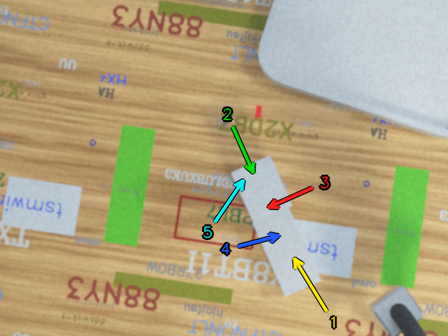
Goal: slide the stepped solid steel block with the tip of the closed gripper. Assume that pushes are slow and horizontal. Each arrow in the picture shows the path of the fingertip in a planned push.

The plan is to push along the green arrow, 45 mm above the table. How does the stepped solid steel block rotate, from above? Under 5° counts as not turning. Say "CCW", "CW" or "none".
none
